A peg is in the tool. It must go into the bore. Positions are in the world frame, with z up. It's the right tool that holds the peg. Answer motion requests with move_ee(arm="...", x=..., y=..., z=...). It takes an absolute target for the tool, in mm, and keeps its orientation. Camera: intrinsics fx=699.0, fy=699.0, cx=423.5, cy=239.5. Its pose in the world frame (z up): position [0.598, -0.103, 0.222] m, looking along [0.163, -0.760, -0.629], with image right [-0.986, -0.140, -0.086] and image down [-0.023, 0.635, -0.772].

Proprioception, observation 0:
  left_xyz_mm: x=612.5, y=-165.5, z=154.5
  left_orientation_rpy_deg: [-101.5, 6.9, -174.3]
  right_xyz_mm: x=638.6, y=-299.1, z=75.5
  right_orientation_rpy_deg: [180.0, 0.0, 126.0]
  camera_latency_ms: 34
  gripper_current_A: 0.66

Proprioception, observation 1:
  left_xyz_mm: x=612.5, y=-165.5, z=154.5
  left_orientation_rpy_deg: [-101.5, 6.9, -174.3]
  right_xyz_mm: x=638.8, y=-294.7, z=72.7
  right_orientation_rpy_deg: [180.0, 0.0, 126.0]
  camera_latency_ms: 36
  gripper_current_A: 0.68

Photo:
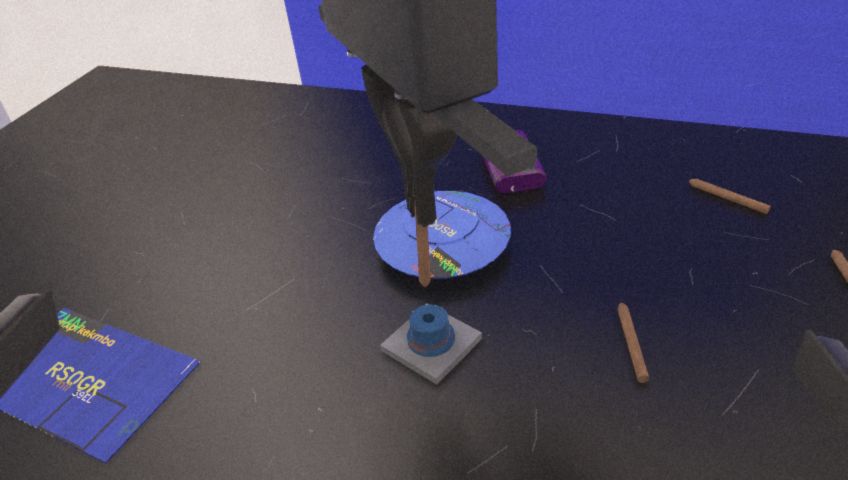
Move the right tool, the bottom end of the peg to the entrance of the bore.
move_ee(arm="right", x=640.6, y=-302.3, z=47.3)
